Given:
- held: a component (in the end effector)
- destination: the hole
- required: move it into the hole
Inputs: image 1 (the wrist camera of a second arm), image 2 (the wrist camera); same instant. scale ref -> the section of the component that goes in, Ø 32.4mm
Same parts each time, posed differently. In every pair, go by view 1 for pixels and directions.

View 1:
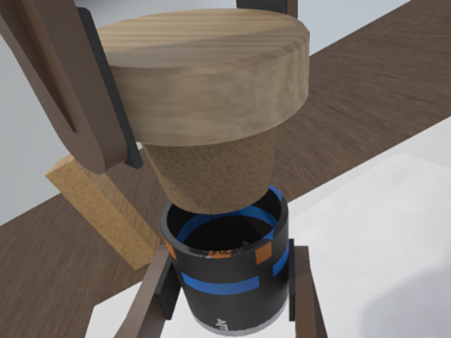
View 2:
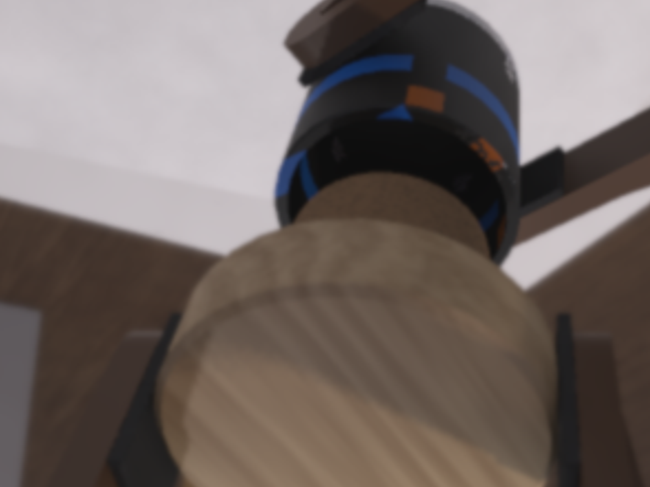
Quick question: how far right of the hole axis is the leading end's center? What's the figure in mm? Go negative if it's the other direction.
0
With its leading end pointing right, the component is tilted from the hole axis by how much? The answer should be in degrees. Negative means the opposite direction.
0
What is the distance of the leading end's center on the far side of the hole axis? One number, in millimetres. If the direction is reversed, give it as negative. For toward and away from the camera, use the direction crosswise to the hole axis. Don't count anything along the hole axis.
0
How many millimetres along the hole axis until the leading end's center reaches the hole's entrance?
10 mm

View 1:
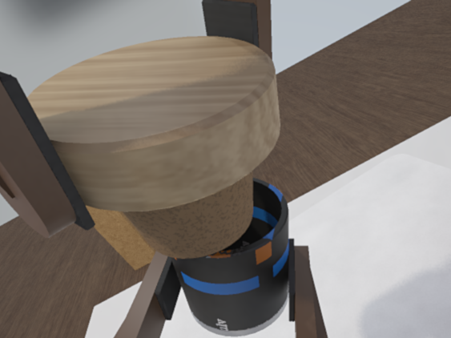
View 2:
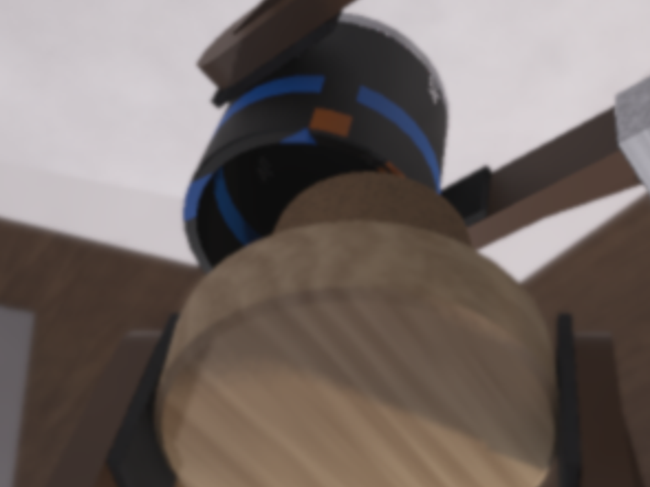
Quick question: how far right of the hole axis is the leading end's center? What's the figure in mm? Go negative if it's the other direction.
-7
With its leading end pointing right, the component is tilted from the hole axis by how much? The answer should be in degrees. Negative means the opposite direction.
+4
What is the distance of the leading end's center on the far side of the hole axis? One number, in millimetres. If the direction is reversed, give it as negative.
-8
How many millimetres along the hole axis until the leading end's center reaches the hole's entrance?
6 mm

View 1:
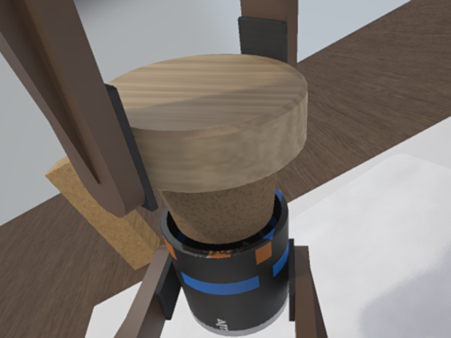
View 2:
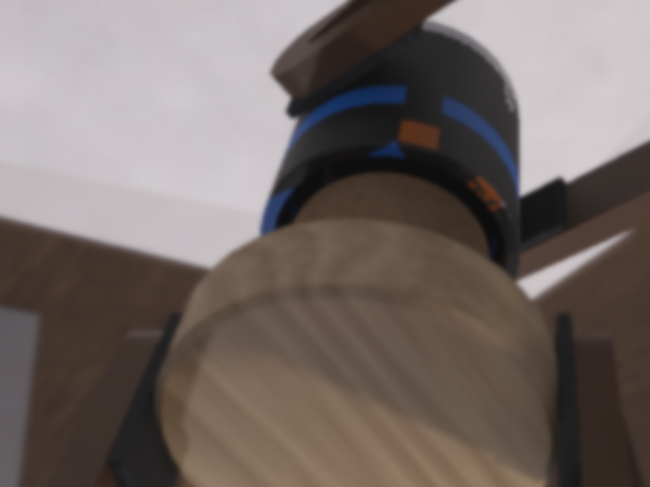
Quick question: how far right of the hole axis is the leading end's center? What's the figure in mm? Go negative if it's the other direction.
0
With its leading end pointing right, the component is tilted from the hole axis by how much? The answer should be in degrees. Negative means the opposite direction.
0
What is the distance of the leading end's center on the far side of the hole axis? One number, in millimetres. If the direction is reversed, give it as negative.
0
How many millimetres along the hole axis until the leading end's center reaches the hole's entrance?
0 mm

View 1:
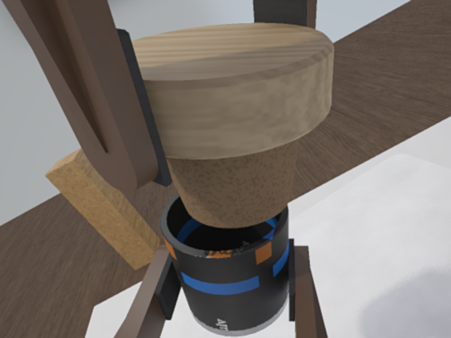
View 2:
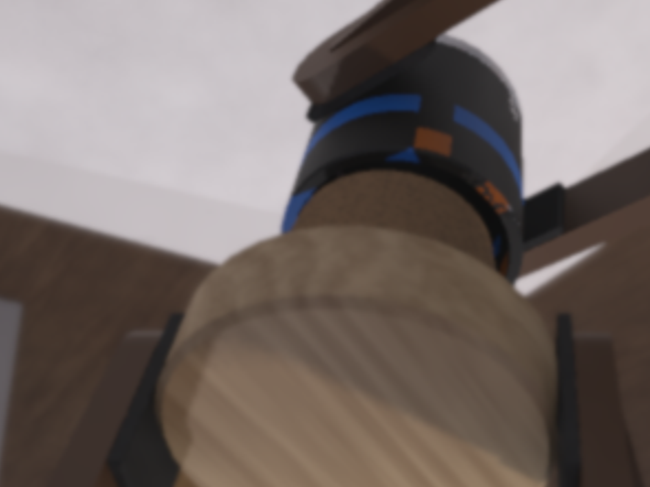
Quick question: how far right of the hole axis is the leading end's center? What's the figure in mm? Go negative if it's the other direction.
+4
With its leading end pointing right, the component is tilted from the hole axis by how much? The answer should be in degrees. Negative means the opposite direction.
+1
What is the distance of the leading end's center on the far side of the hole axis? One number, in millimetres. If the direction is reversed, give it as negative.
-4
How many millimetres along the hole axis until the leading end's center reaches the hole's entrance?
8 mm

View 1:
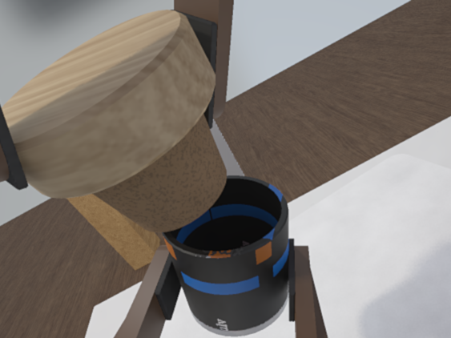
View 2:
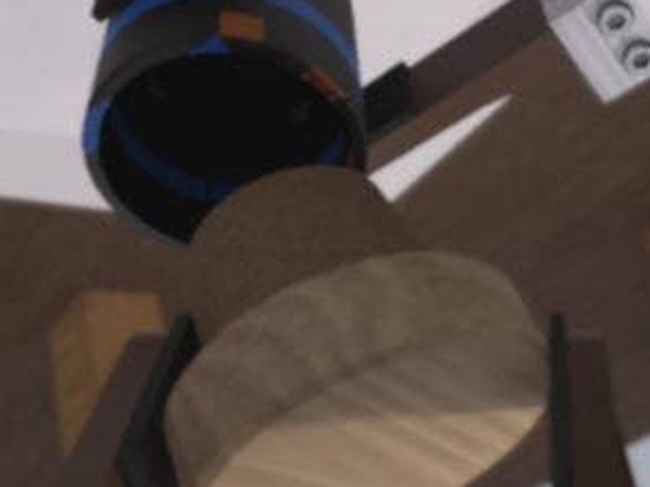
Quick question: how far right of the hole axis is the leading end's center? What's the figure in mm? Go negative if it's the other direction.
-11
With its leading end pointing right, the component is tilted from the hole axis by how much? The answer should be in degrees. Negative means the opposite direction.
+20
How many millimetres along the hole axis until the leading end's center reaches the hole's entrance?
7 mm
